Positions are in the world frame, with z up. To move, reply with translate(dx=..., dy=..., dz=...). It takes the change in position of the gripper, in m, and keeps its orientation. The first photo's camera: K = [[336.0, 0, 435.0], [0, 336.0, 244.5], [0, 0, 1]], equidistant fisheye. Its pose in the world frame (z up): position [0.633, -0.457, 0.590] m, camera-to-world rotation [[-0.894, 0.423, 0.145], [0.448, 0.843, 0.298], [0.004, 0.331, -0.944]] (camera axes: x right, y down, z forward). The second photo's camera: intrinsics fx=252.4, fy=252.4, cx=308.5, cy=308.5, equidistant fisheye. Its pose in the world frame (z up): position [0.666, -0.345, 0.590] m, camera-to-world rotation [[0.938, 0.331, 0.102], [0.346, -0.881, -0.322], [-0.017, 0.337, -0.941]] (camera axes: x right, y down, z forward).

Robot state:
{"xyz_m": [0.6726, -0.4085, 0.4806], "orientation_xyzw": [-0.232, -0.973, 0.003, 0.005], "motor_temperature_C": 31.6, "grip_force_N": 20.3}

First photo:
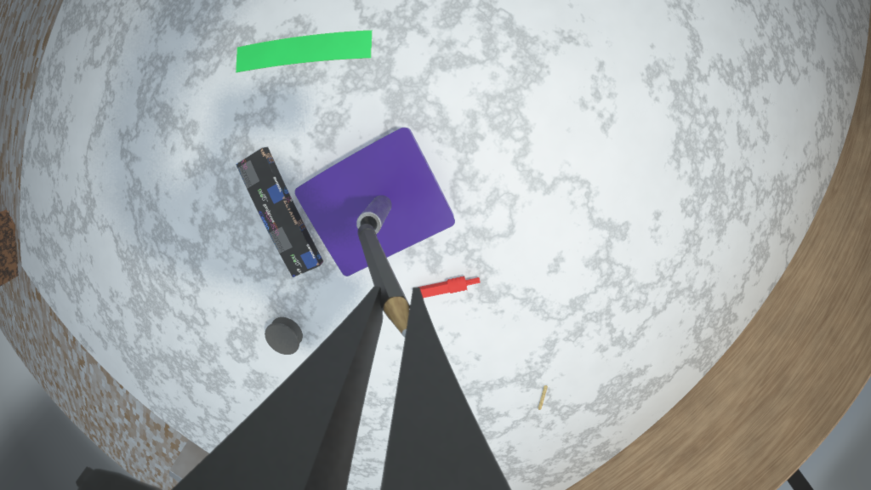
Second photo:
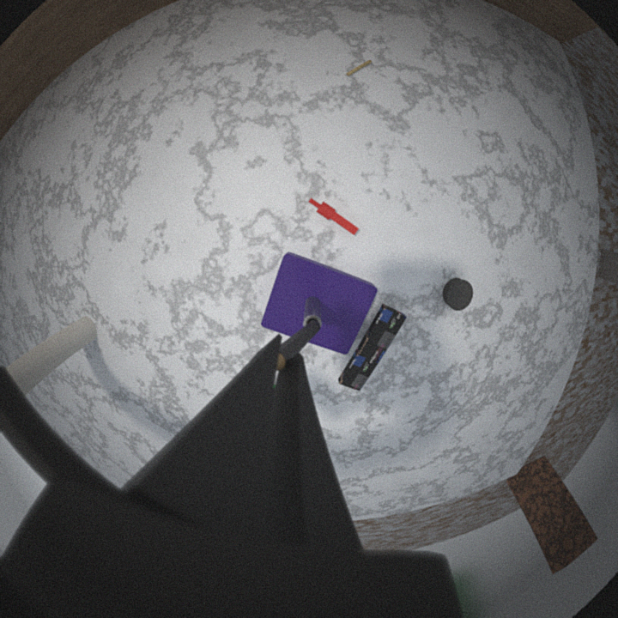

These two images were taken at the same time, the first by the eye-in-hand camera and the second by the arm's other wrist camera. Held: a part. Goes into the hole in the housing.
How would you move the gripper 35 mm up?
translate(dx=0.0000, dy=0.0000, dz=0.0350)
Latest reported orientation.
[-0.232, -0.973, 0.003, 0.005]
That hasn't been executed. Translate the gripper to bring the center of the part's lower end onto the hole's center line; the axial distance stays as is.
translate(dx=-0.0013, dy=-0.0018, dz=0.0000)
